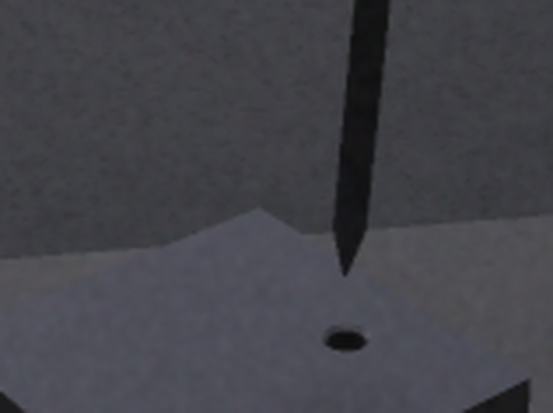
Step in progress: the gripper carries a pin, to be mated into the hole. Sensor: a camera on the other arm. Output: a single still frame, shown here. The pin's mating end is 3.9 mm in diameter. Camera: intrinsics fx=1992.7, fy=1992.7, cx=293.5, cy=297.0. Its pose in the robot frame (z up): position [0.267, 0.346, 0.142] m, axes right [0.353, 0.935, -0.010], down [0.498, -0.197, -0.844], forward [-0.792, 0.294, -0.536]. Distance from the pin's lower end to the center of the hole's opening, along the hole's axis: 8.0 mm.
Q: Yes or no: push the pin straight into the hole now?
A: No. Tilt the pin's top 5° to the left and 5° nearer to the camera, pivoting on its lower end. Shift the pin 1 mm nearer to the camera. Then guide it straight in.
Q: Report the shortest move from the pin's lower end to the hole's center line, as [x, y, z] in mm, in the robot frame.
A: [0.8, -0.1, 0.0]
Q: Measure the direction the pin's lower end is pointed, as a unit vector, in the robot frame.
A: [0.05, -0.11, -0.99]
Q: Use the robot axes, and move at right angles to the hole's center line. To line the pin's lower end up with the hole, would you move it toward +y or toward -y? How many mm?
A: 0 mm
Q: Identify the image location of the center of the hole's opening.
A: x=346, y=337
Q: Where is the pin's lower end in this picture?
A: x=344, y=275
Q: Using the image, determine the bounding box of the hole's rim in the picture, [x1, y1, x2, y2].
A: [326, 326, 366, 348]
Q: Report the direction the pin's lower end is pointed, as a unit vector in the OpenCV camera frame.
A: [-0.08, 0.89, 0.46]
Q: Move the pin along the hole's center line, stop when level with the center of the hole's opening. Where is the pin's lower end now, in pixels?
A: x=344, y=334
